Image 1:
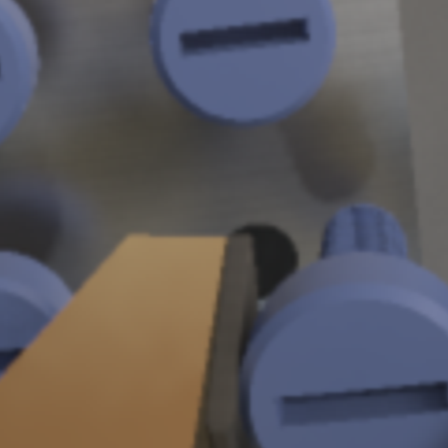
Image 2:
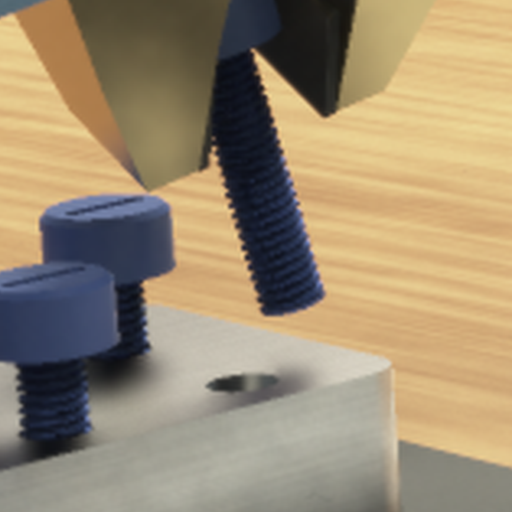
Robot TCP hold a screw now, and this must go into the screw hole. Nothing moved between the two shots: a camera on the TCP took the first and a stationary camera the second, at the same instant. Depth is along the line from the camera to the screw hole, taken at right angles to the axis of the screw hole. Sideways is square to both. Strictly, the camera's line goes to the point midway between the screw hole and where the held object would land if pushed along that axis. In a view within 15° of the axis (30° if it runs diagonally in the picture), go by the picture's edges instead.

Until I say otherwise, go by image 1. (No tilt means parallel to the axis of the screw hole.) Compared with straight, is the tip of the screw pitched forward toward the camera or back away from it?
The tip is pitched back away from the camera.
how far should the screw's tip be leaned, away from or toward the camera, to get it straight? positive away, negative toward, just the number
-7.8°
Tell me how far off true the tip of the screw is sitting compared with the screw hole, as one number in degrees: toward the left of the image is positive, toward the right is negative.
-9.2°
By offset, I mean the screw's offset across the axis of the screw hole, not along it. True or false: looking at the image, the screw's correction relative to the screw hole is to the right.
False
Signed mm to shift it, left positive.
10.0 mm
